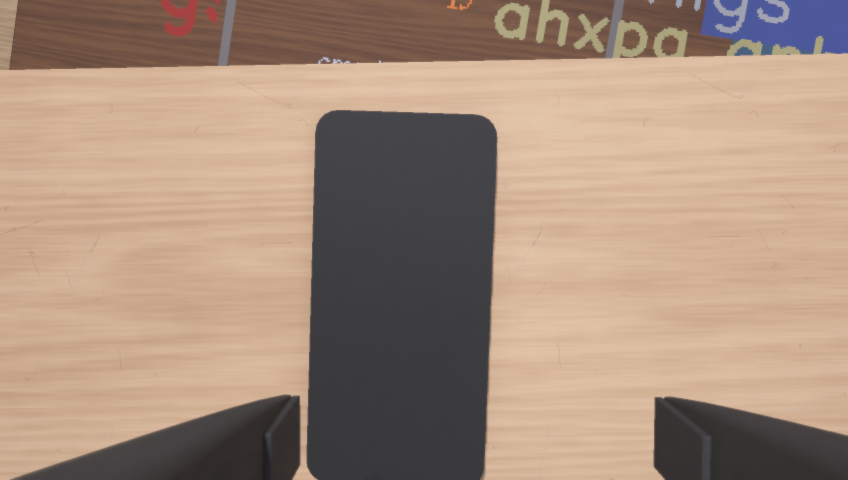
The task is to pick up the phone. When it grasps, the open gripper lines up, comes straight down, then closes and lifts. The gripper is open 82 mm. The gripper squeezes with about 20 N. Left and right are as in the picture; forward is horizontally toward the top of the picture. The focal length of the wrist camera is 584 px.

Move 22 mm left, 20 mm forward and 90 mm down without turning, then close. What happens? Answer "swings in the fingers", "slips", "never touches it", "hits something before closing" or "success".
success

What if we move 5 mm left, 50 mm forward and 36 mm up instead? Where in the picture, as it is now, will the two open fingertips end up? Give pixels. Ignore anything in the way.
(218, 215) and (708, 215)

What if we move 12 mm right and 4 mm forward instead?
(350, 413) and (704, 415)

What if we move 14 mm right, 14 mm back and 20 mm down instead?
(370, 454) and (677, 456)

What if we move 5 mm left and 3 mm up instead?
(277, 434) and (638, 436)
